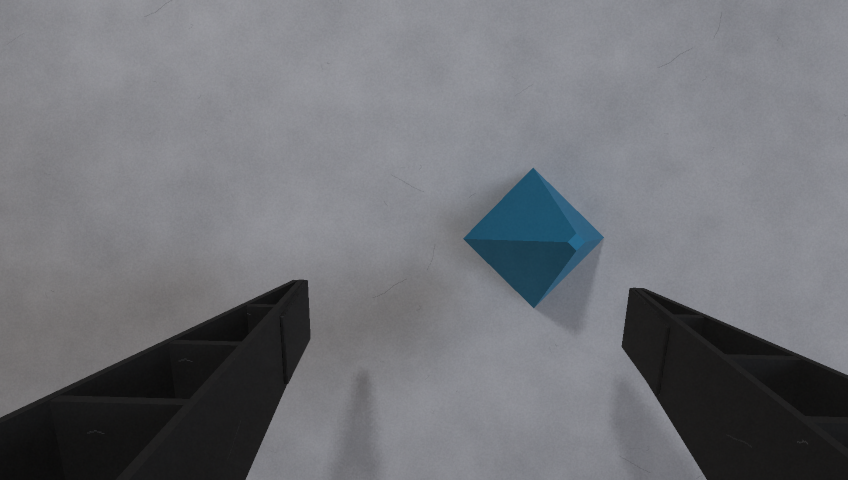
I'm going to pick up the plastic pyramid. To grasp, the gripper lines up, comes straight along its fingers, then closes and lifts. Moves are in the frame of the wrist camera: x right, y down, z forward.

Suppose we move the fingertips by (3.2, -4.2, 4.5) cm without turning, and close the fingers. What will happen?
It slips out as the fingers close.

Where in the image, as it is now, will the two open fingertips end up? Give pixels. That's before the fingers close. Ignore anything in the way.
(422, 178) and (664, 183)

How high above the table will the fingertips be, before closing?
2.5 cm

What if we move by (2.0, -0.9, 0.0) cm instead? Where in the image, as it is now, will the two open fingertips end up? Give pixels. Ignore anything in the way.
(381, 277) and (697, 285)

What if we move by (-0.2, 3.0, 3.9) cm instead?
(328, 379) and (577, 386)

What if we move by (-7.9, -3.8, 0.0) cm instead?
(28, 172) and (341, 179)

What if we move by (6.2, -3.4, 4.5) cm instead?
(505, 201) and (748, 206)

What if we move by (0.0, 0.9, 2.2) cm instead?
(324, 328) and (598, 335)

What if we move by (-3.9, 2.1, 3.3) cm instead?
(217, 358) and (473, 364)

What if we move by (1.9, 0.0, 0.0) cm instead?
(376, 309) and (692, 317)
